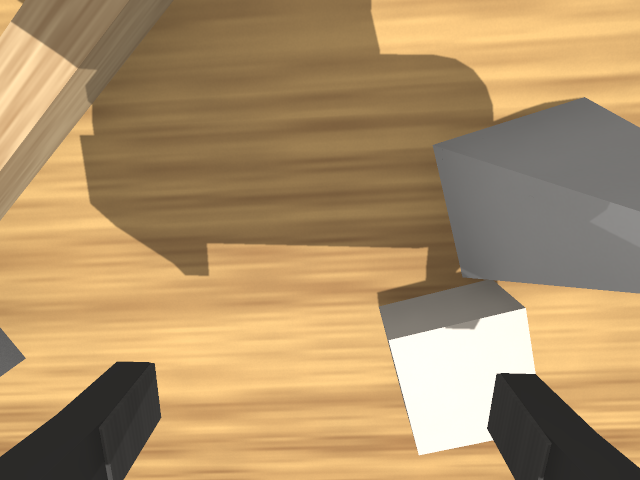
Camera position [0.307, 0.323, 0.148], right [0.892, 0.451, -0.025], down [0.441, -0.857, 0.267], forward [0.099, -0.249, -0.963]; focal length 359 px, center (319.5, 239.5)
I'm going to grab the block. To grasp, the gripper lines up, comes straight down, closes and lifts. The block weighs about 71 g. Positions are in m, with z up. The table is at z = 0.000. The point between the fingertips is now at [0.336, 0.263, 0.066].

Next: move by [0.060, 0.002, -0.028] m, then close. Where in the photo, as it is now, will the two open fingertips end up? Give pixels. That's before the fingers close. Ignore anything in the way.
[351, 400] and [602, 408]

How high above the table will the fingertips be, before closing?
0.038 m

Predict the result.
The fingers miss it, and close on air.
